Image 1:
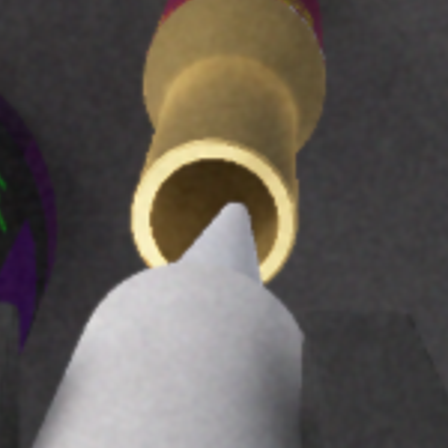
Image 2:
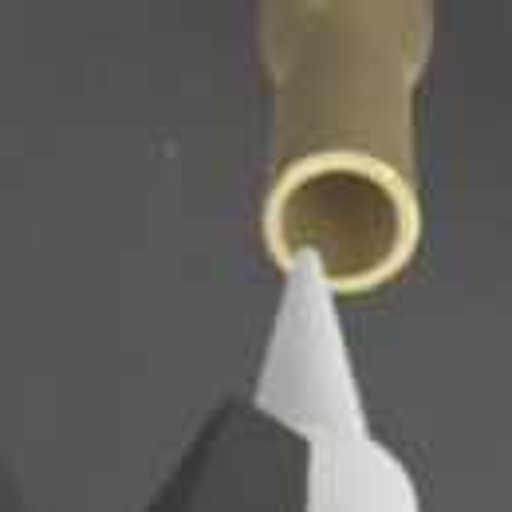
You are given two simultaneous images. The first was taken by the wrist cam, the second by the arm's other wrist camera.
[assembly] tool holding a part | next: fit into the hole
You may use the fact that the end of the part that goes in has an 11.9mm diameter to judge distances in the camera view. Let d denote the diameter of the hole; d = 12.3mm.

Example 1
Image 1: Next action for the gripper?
Swing the part's tail end 2° right, pivoting on its tip. Shift the part 1.9 mm left and 2.6 mm away from the camera. Then guide it straight in.
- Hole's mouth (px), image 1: (214, 221)
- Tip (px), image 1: (235, 215)
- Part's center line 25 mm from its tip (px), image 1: (212, 304)
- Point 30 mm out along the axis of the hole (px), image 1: (198, 330)
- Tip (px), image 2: (306, 259)
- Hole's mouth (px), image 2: (339, 224)
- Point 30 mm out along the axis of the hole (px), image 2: (334, 380)
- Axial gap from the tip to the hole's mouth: 6.1 mm
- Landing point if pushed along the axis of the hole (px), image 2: (308, 231)
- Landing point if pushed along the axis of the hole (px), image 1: (237, 197)
